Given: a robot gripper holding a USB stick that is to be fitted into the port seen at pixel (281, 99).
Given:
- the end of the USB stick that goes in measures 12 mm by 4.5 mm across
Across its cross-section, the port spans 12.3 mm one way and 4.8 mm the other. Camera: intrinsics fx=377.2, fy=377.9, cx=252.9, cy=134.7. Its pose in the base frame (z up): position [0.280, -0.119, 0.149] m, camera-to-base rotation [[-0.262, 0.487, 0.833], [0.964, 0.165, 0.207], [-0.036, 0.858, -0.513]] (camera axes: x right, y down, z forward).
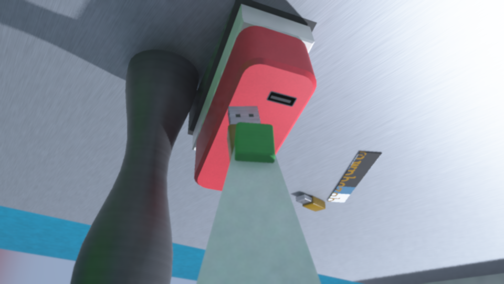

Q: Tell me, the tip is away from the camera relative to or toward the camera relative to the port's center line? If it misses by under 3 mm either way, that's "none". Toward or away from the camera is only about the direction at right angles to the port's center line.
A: Toward
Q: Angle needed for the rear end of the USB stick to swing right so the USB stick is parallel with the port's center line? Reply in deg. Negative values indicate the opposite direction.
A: -4
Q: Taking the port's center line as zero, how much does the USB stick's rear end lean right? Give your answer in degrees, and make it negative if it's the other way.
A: 4
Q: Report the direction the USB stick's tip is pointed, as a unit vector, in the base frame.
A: [0.24, -0.11, -0.97]
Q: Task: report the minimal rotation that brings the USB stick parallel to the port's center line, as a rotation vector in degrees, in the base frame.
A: [5, -2, 1]
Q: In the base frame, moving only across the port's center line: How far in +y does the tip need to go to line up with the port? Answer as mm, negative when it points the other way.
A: 19
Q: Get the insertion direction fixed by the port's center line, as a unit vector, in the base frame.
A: [0.26, -0.03, -0.96]
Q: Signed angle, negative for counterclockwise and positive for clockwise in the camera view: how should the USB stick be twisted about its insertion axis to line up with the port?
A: 15°
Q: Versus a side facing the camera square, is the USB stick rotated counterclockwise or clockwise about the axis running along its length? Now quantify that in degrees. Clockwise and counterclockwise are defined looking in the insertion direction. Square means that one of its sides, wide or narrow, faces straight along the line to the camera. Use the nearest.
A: Clockwise, 12°
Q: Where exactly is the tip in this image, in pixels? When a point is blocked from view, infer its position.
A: [242, 109]
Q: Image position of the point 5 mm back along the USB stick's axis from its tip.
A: [243, 118]
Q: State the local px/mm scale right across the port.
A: 2.2
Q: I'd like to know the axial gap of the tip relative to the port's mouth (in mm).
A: 13 mm
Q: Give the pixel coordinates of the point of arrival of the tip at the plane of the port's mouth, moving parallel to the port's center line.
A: [241, 90]
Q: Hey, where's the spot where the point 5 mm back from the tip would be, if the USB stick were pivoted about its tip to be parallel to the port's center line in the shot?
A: [242, 117]
